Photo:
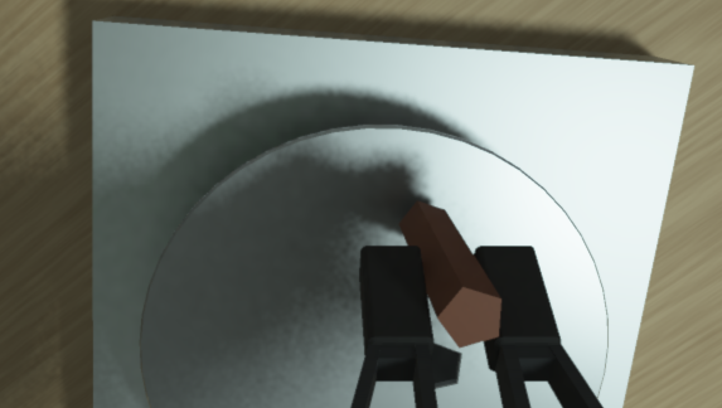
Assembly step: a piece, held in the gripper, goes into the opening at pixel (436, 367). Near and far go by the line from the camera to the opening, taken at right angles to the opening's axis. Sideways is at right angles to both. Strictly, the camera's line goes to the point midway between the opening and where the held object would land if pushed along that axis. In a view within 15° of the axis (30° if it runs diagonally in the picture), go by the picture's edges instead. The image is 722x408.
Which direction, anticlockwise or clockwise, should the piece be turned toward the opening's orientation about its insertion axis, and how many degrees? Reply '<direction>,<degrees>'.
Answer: clockwise,4

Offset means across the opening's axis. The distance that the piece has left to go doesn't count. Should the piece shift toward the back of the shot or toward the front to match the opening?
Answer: Toward the back

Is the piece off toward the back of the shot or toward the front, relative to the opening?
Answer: Toward the front
